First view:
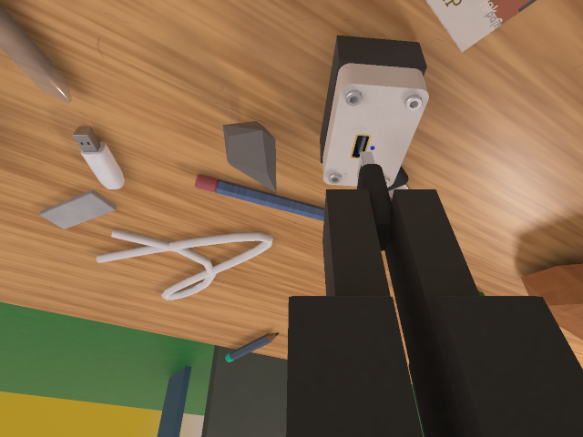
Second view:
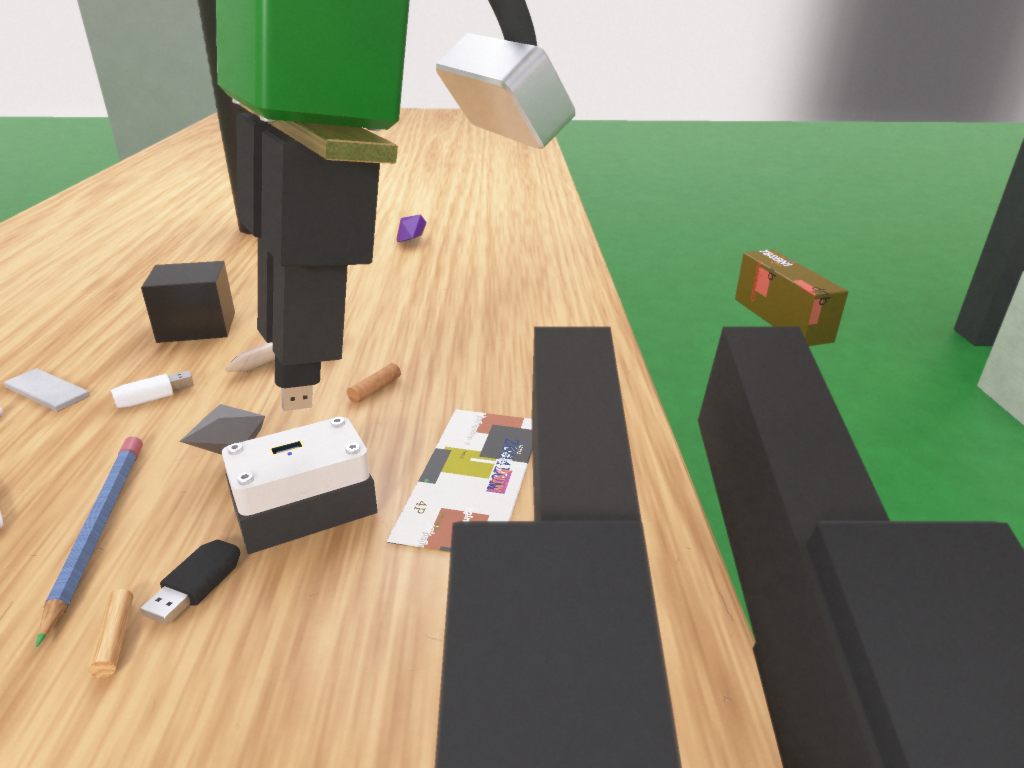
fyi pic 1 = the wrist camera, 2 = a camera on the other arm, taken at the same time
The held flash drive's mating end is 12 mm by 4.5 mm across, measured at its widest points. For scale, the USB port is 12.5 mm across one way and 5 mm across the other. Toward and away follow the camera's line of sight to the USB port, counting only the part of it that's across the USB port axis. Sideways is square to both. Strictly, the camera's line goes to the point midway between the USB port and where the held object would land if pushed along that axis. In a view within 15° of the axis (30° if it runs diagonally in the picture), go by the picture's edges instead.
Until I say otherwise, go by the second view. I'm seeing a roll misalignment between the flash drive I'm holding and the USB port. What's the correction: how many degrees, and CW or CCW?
4.5° CW

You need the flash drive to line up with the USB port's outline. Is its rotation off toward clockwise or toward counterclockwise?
It's off toward counterclockwise.

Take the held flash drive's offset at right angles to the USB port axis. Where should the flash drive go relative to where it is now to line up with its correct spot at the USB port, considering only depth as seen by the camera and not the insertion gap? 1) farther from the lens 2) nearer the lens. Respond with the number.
2

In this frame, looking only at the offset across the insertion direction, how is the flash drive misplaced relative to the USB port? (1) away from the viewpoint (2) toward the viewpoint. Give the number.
1

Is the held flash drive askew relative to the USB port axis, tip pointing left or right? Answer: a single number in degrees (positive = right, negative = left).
-9.7

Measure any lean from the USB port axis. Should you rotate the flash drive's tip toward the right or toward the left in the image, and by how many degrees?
Toward the right, 9.7°

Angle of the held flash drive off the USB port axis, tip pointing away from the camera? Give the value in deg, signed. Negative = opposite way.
-1.0

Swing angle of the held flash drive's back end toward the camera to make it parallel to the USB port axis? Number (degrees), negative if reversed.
1.0
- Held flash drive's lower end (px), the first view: [364, 164]
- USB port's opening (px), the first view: [360, 146]
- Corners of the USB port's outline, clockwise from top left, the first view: [357, 135], [369, 136], [362, 157], [351, 156]
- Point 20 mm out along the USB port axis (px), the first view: [364, 181]
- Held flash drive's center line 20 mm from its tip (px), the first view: [371, 197]
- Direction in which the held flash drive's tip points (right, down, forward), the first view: [0.00, -0.69, 0.72]
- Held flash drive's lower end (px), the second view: [296, 407]
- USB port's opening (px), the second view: [286, 447]
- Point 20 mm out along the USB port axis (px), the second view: [279, 408]
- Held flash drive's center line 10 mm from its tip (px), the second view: [297, 386]
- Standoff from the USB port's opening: 18 mm
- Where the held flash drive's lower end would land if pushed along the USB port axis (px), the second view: [302, 441]
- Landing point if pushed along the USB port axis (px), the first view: [360, 133]
